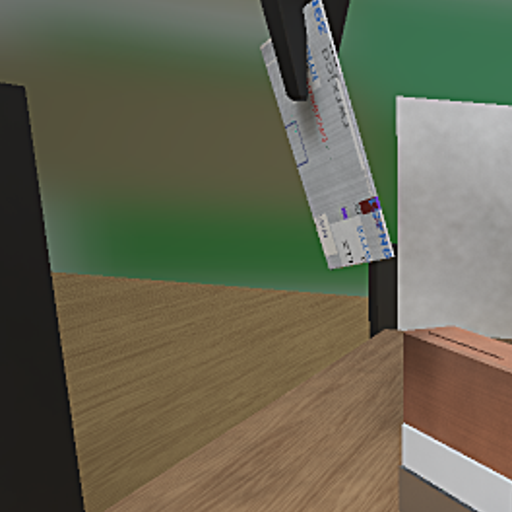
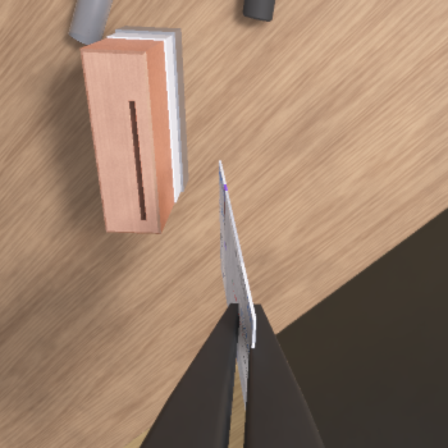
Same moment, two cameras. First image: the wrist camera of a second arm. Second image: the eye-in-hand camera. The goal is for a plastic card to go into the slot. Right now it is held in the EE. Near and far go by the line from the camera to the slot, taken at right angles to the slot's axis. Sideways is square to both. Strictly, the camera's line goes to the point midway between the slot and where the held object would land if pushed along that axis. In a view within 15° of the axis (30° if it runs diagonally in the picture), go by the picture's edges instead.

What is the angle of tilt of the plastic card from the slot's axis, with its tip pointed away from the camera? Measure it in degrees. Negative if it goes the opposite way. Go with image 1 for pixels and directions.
-5.3
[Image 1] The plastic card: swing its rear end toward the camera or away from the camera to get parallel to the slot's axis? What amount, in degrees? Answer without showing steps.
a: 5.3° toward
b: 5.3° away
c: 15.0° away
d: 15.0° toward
a
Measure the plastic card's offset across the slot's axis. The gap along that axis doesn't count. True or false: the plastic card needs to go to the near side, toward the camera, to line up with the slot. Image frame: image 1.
False
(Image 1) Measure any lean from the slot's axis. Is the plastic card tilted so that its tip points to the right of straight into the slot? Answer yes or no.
yes
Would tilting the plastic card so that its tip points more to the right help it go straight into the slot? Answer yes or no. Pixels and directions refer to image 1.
no
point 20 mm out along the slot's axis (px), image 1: [464, 297]
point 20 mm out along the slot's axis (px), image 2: [127, 178]
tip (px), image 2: [220, 218]
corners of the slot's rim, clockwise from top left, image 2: [128, 101], [134, 101], [146, 220], [140, 220]
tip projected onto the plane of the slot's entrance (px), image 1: [361, 349]
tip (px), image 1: [359, 263]
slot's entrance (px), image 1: [463, 344]
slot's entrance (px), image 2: [137, 164]
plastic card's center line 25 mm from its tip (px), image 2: [227, 255]
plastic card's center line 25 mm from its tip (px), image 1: [340, 197]
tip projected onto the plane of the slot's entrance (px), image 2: [226, 190]
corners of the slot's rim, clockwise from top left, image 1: [425, 331], [430, 331], [505, 358], [500, 359]
